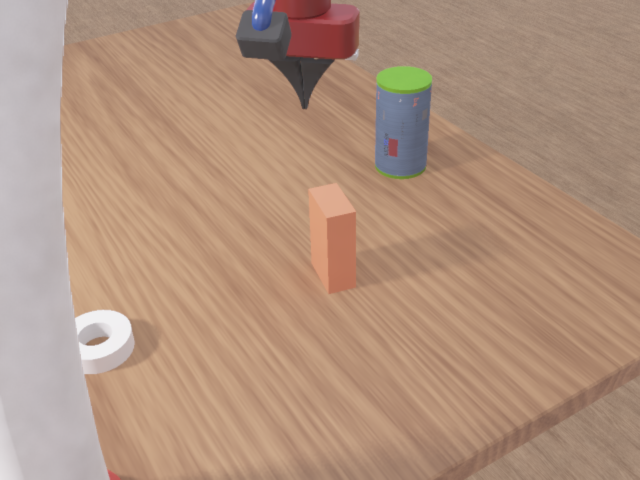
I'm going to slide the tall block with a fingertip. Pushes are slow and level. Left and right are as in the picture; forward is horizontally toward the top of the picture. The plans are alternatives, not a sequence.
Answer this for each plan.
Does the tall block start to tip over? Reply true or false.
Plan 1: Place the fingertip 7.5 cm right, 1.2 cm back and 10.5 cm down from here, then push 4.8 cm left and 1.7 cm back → true
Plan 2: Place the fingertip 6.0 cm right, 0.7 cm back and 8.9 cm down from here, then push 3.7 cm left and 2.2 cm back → true
